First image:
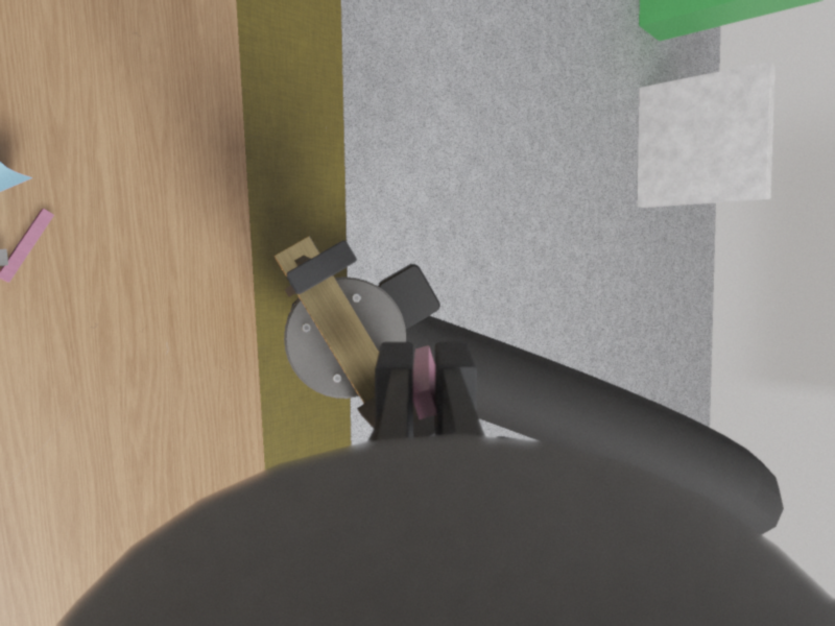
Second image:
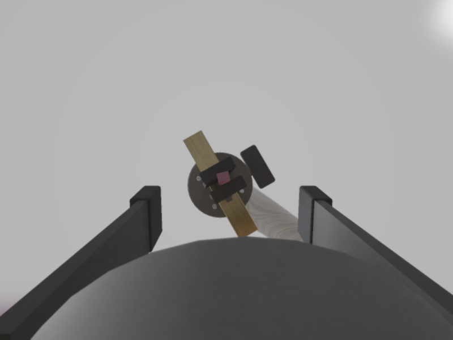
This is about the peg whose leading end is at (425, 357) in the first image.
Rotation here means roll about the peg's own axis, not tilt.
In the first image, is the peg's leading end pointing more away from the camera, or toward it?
away
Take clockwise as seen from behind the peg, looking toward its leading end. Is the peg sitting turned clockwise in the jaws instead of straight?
no
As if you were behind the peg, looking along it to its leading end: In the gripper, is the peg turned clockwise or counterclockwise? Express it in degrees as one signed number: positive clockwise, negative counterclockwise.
-16
